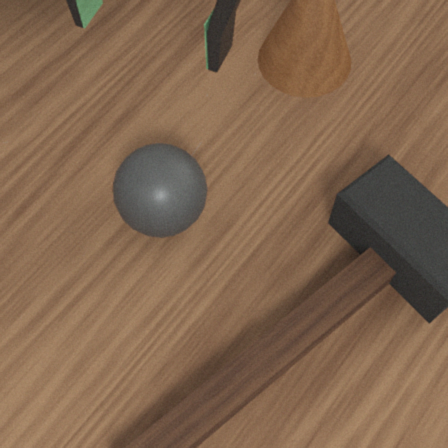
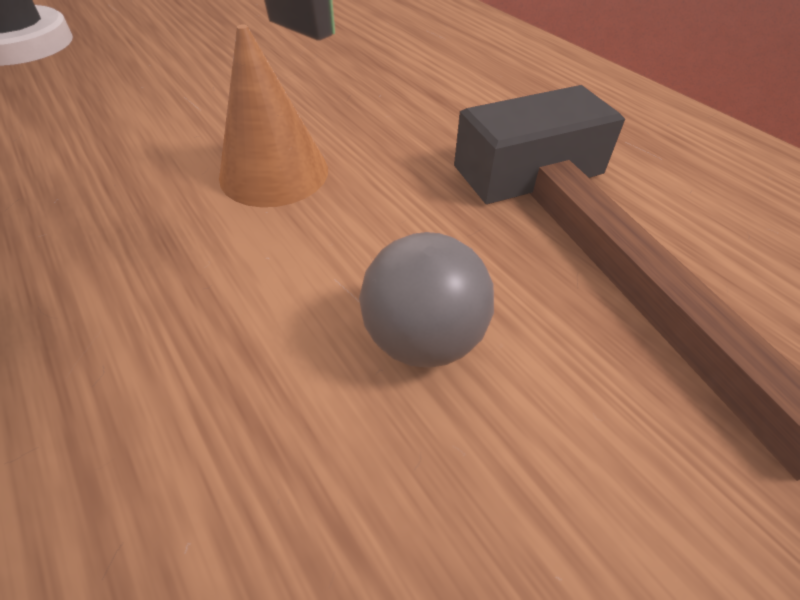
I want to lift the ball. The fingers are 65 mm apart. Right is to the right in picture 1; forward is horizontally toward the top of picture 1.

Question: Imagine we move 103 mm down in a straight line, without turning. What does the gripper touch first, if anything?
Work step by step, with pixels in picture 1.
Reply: Path of the gripper's tip: (152, 35) to (170, 152)
Height above the table: 150 mm to 47 mm
Nothing is in the way.
Answer: Nothing
